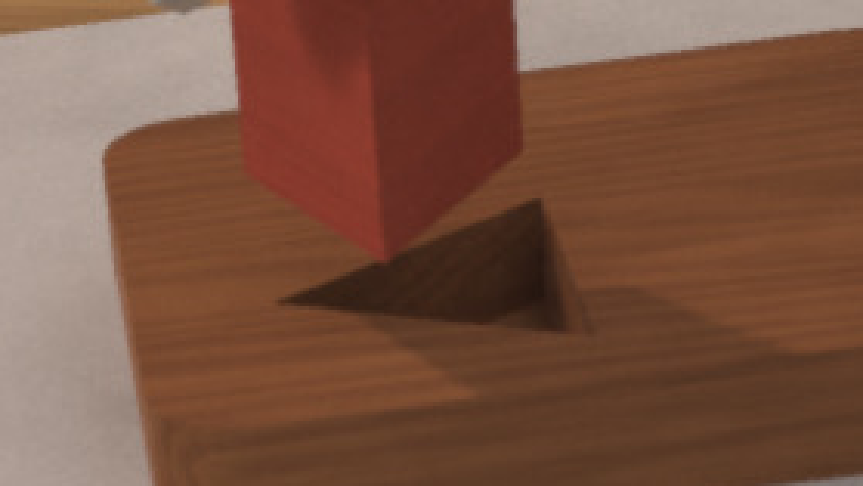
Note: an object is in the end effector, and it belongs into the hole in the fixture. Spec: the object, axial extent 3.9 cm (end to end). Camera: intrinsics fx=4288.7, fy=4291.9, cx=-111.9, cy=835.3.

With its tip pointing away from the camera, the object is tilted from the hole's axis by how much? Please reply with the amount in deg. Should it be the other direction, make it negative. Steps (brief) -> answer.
If it were straight, the object would be seen about 66° from end-on
It's seen about 66° from end-on
Its back end leans 66 - 66 = 0°
Final answer: 0
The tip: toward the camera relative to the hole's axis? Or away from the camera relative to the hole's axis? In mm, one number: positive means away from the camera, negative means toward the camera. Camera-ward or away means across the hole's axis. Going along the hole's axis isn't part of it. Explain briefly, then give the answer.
Tip at (383, 195), hole at (469, 277)
Gap along the axis ≈ 8.6 mm
Pushed straight in, it lands at (390, 287)
Its miss has a component of 3.2 px toward the camera
Scale that way ≈ 4.89 px/mm
Offset = 3.2 / 4.89 = 0.7 mm
Final answer: -0.7
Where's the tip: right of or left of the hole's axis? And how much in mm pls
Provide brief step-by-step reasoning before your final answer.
Tip at (383, 195), hole at (469, 277)
Gap along the axis ≈ 8.6 mm
Pushed straight in, it lands at (390, 287)
Its miss has a component of 78.5 px left
Scale that way ≈ 11.68 px/mm
Offset = 78.5 / 11.68 = 6.7 mm
Final answer: 6.7 mm left
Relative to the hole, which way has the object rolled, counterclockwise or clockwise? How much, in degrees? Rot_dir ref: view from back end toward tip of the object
37 degrees clockwise
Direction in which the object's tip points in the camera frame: [0.13, 0.85, 0.52]
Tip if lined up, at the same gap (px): (462, 185)
